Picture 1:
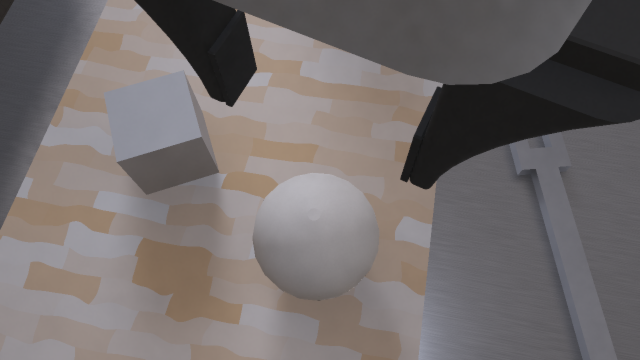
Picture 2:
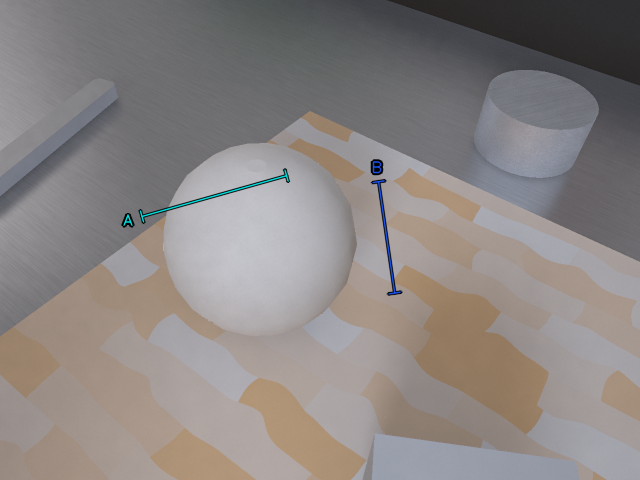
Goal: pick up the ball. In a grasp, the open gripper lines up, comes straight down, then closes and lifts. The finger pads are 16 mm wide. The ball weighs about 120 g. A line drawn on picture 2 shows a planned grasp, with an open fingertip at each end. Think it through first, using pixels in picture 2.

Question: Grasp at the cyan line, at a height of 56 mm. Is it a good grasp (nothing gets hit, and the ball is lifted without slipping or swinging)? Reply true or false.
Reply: Open fingertips: [141, 216] and [286, 175]
Way in: a finger hits the ball at [295, 160].
Answer: false
